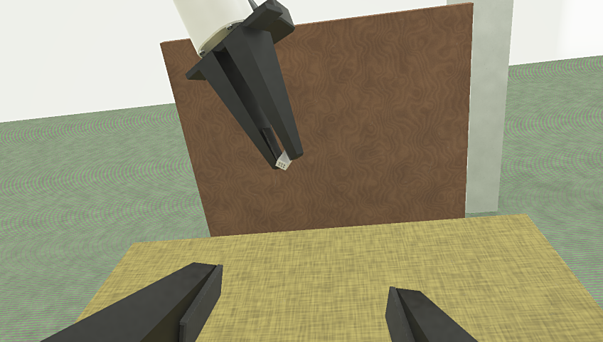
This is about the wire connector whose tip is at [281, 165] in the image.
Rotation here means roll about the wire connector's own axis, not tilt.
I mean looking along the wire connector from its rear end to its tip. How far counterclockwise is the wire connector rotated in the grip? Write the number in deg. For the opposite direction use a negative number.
-30.8

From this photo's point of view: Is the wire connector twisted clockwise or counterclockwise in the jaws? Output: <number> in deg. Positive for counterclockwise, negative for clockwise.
+30.8
